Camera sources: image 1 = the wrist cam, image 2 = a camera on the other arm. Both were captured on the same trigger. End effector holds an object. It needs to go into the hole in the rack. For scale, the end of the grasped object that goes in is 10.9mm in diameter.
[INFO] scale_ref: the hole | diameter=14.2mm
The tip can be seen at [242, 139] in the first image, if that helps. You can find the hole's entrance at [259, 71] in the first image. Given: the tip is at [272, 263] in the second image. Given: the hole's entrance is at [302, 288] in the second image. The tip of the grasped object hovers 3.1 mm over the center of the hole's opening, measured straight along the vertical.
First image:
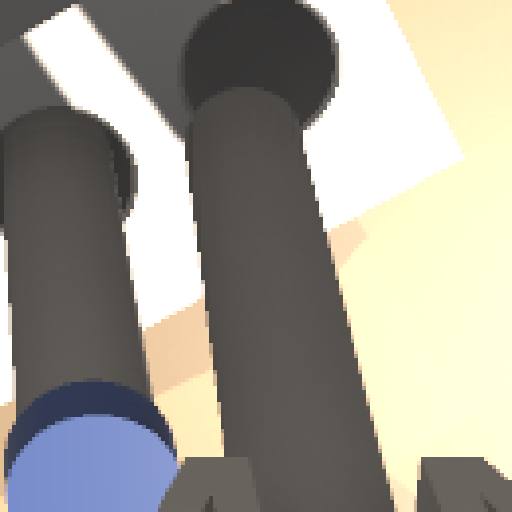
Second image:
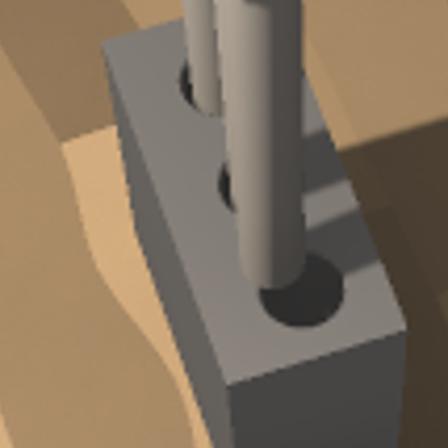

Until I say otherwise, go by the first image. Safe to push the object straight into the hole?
Not yet. Swing the object's back end 2° right, pivoting on its tip. Shift the object 3.4 mm right and 4.5 mm to the near side. Then guide it straight in.
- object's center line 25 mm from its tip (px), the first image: [263, 252]
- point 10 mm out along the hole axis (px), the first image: [272, 110]
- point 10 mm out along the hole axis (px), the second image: [301, 255]
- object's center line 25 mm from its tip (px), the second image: [268, 169]
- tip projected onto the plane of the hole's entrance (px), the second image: [273, 274]
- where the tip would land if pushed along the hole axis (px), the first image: [238, 126]
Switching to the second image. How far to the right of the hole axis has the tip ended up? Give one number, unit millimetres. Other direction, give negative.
-4.8
